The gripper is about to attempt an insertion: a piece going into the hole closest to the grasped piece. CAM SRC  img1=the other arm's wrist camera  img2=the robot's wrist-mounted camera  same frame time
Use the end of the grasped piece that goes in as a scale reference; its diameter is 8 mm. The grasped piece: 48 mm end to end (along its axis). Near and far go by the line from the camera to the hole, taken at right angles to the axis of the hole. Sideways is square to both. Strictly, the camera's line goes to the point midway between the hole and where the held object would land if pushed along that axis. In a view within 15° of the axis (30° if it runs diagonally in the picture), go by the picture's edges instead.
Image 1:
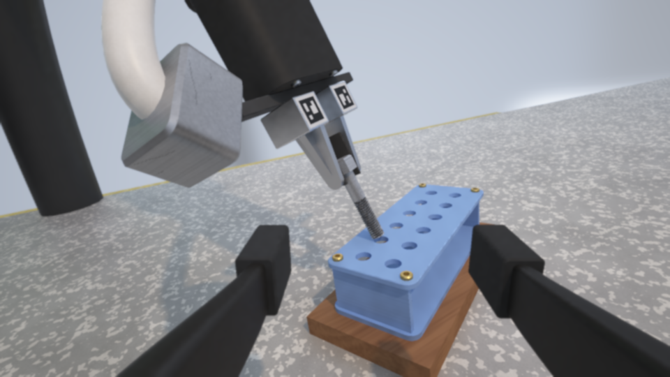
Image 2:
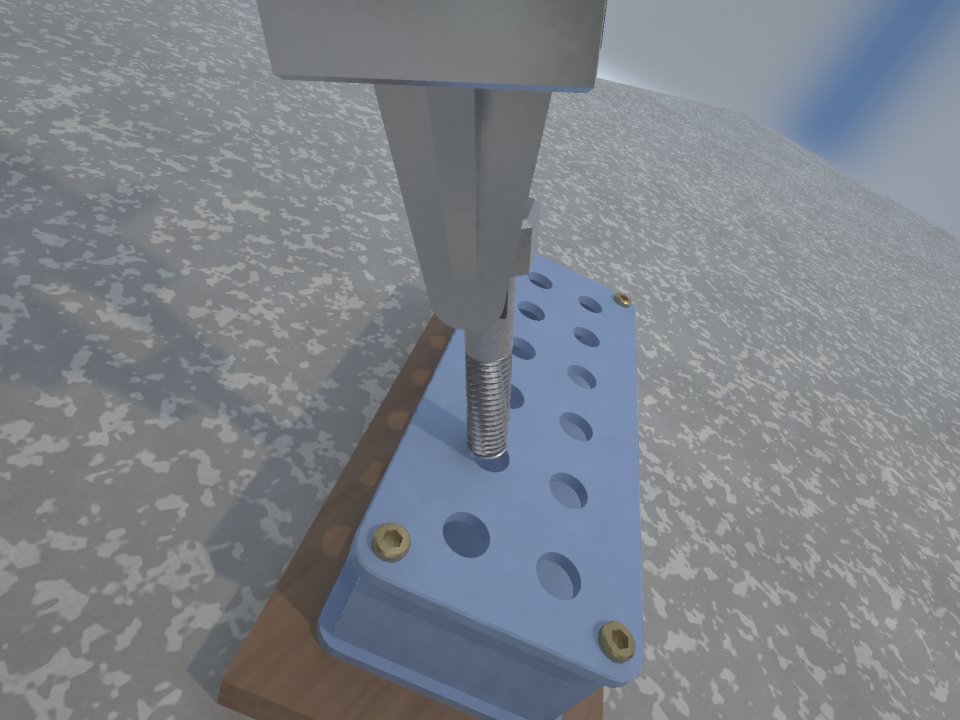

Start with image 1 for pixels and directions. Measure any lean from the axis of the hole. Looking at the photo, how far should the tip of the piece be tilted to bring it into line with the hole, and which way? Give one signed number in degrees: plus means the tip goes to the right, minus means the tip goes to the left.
-20°
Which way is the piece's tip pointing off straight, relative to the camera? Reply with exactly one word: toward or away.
toward
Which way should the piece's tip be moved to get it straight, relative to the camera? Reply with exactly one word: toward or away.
away
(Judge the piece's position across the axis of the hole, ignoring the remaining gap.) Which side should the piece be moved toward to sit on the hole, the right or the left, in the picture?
right
